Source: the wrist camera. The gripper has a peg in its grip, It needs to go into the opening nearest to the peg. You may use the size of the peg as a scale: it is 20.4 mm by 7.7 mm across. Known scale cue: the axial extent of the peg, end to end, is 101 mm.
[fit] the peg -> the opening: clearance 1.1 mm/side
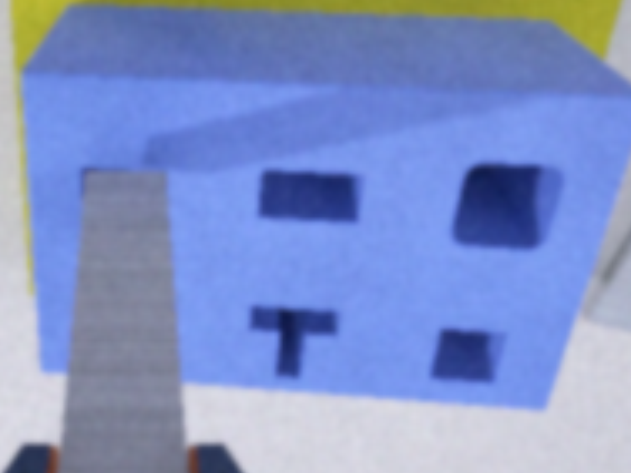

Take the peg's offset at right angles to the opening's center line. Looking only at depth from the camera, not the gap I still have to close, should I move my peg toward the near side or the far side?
Toward the far side.
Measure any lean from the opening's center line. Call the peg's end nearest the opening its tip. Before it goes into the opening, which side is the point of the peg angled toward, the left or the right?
It's angled toward the left.
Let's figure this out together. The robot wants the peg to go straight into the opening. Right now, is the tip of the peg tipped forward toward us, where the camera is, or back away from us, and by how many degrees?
Forward toward us, 4 degrees.
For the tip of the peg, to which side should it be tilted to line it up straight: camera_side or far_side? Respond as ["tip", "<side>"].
["tip", "far_side"]
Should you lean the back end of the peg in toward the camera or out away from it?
toward
